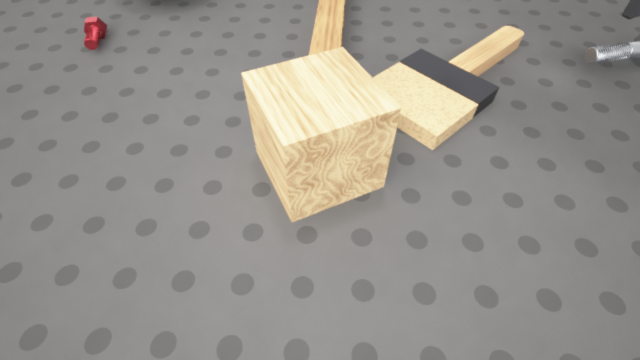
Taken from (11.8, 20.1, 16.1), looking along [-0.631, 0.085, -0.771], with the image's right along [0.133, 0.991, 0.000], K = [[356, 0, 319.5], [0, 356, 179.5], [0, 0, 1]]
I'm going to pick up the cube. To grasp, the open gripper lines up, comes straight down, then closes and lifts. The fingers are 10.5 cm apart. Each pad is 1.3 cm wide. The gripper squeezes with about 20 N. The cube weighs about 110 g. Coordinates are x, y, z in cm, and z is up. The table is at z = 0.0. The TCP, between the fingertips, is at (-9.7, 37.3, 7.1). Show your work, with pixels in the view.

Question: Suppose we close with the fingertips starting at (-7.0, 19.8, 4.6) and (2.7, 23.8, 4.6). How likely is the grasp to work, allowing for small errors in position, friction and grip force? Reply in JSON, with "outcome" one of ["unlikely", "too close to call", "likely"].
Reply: Open fingertips: (271, 60) and (377, 181)
Their height above the table: 4.6 cm
Way in: clear.
The fingers overlap it by 1.2 cm from their tips.
Width at the pads: 5.7 cm
Once gripped, the pads press on it head-on.
Weight: about 110 g
Center of mass: (317, 133), 0.2 cm horizontally from the middle of where it's gripped
The pads can hold that.
Answer: {"outcome": "likely"}
